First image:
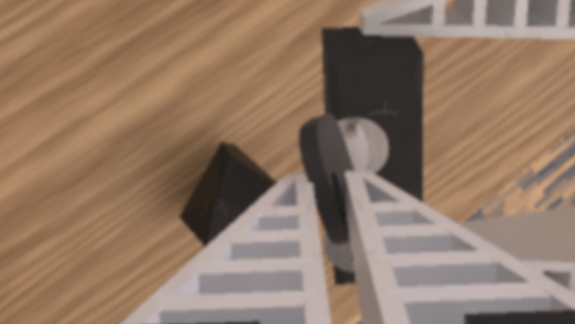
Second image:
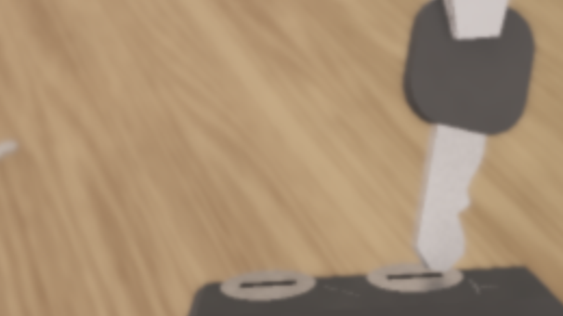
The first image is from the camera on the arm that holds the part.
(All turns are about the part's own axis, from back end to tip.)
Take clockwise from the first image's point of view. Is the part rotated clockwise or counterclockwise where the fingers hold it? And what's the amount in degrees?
Counterclockwise, 15.7°
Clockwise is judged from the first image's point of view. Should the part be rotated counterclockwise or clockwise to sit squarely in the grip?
Clockwise
